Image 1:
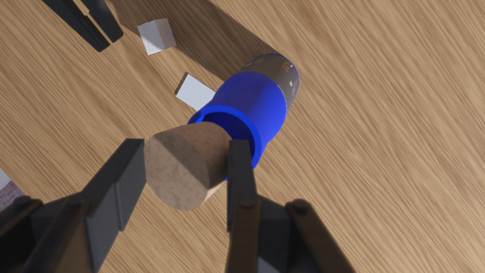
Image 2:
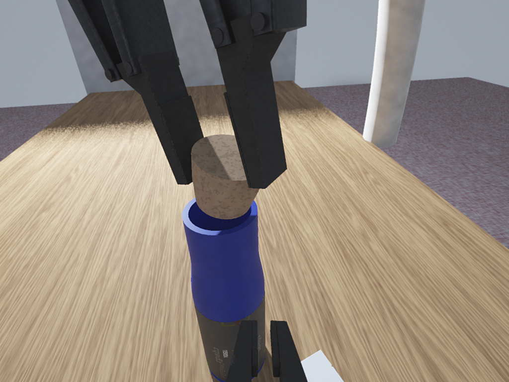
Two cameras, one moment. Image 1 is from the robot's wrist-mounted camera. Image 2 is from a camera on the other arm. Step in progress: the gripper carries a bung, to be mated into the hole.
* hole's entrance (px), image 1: (221, 144)
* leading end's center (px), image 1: (210, 150)
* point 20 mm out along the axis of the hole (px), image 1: (208, 161)
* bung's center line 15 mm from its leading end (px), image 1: (190, 162)
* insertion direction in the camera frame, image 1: [0.24, -0.34, 0.91]
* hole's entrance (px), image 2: (220, 210)
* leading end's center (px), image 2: (223, 198)
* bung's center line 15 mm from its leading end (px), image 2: (227, 175)
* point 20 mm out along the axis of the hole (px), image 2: (216, 176)
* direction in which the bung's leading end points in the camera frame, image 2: [-0.19, 0.74, 0.65]
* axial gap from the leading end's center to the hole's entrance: 0.0081 m
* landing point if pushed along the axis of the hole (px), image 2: (224, 211)
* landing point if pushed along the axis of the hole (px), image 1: (215, 144)

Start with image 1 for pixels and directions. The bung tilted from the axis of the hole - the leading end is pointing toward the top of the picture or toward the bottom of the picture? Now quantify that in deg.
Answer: down, 1 degree
